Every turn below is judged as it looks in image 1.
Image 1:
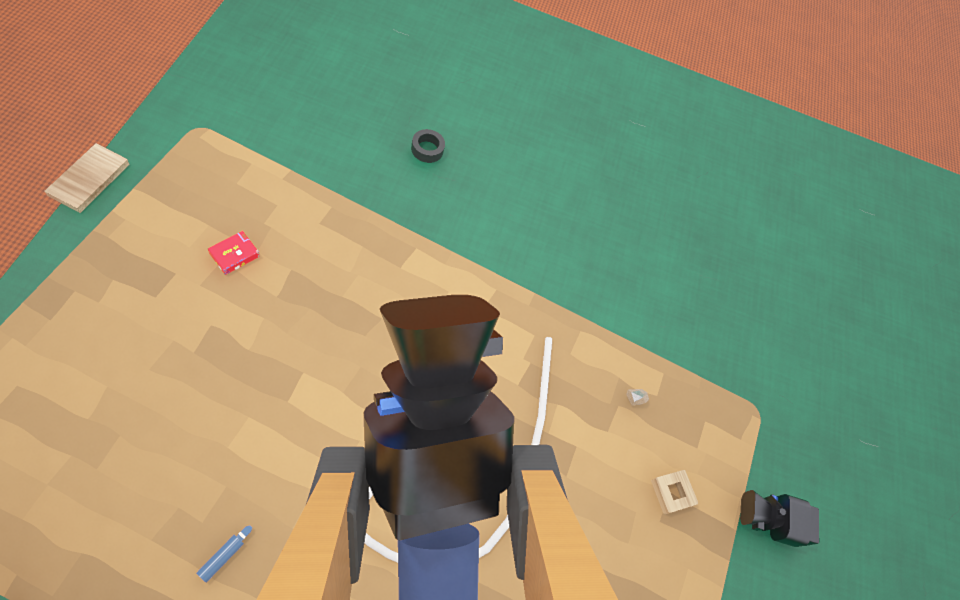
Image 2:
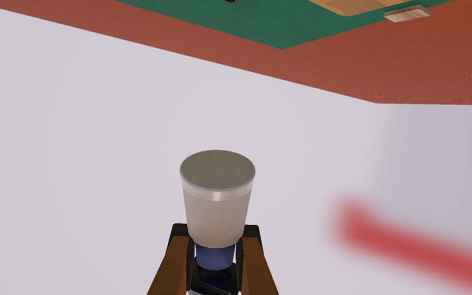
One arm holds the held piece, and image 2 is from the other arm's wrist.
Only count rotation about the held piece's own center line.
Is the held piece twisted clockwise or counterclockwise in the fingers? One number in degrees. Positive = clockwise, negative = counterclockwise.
-19
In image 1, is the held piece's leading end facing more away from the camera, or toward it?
away
